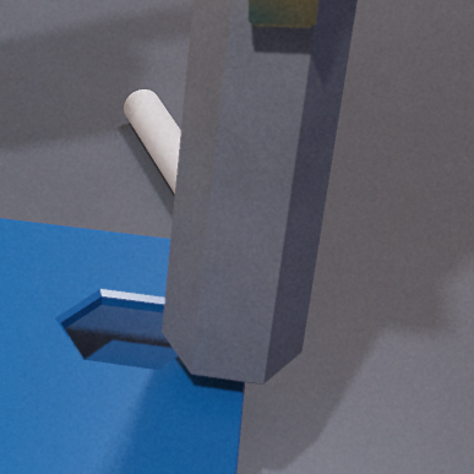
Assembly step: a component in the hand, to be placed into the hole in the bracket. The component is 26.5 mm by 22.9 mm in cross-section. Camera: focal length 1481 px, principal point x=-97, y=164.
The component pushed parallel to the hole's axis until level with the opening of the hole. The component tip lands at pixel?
x=228, y=364
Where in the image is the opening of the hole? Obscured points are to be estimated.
x=128, y=328
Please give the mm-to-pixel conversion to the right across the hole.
5.0
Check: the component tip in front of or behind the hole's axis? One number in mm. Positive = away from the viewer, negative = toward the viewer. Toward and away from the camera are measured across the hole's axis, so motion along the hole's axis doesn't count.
-8.6
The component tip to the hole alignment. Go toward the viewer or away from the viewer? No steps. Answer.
Away
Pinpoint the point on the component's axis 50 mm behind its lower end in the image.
x=259, y=117
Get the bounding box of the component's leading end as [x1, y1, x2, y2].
[168, 308, 293, 383]
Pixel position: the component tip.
x=230, y=344
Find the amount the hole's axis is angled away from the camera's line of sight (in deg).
55.9 degrees
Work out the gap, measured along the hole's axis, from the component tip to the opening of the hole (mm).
4.7 mm
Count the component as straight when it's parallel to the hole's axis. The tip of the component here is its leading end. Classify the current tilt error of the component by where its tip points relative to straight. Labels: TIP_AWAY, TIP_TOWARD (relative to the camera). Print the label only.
TIP_AWAY
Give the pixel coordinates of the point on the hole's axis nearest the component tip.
x=130, y=308
